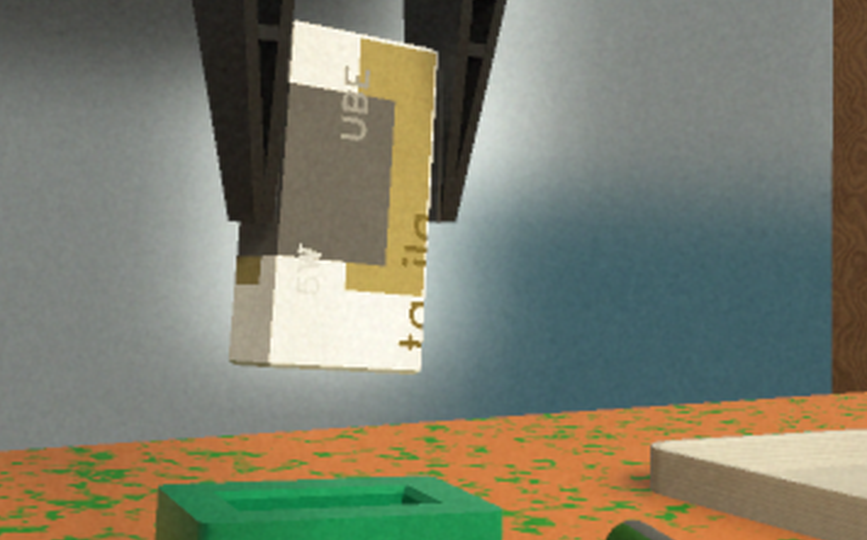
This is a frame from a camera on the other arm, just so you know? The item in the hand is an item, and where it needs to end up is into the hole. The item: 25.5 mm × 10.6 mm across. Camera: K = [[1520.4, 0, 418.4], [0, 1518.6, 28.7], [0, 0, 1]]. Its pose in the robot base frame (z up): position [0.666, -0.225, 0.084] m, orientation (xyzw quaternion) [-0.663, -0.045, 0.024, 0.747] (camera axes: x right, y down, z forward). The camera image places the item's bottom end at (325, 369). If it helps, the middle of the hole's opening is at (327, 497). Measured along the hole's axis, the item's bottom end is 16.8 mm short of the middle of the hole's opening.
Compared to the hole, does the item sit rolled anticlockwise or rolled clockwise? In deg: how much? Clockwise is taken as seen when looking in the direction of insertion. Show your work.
Across its bottom, its midline runs from (251, 366) to (394, 373)
Matched to the hole, that would run from (242, 365) to (405, 374)
So it's rolled about 15° anticlockwise
Answer: 15° anticlockwise
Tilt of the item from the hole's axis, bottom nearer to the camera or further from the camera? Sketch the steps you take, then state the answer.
If it were straight, the item would be seen about 84° from end-on
It's seen about 89° from end-on
Its tail end leans 89 - 84 = 5° further from the camera, so its bottom points nearer to the camera
Answer: nearer
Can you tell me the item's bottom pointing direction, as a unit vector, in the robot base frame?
[-0.01, -0.10, -1.00]
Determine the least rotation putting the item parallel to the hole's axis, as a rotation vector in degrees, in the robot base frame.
[6, -1, 0]
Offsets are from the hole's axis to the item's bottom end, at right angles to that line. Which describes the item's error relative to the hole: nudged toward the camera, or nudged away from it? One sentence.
It's nudged away from the camera.
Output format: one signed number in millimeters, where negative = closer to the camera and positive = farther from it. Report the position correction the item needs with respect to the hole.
-3.3
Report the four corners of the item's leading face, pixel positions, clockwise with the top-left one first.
(234, 365), (375, 371), (414, 374), (270, 367)
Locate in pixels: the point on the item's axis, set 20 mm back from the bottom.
(335, 227)
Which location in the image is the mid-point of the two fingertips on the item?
(346, 222)
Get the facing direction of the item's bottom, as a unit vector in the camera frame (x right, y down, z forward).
[-0.06, 0.98, -0.21]
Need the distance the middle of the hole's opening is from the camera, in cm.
21.9 cm
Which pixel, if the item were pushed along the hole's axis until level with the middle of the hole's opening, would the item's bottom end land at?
(320, 492)
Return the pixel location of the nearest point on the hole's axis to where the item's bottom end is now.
(332, 372)
